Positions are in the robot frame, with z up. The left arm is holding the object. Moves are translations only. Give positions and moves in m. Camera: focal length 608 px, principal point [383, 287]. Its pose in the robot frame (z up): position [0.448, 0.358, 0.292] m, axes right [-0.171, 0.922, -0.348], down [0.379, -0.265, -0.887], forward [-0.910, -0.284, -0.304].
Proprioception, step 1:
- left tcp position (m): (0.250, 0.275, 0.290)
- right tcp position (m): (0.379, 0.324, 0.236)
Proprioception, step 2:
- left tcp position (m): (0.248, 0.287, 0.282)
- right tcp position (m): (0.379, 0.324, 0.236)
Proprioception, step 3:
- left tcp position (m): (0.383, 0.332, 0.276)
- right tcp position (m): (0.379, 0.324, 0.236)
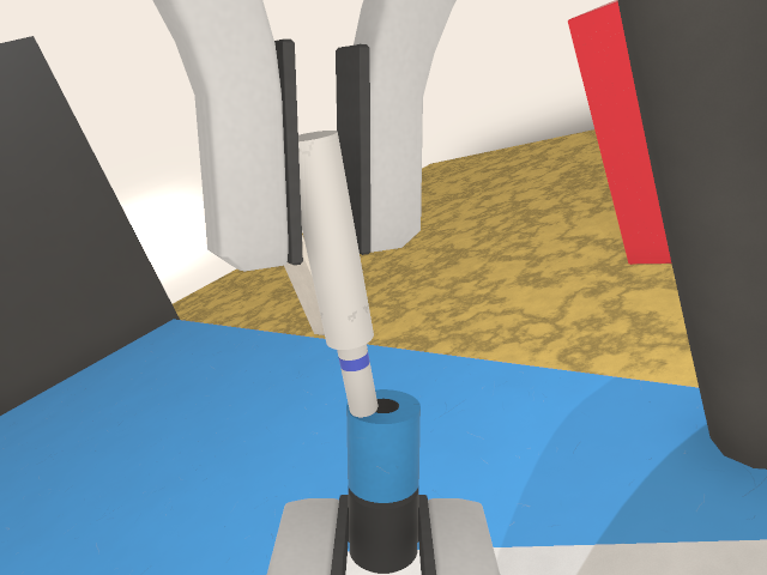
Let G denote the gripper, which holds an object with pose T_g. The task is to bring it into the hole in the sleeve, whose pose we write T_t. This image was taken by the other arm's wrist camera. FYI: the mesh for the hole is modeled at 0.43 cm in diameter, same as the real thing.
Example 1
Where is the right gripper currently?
(0.379, 0.324, 0.236)
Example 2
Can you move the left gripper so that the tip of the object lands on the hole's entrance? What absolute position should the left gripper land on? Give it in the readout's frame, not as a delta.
(0.381, 0.334, 0.275)
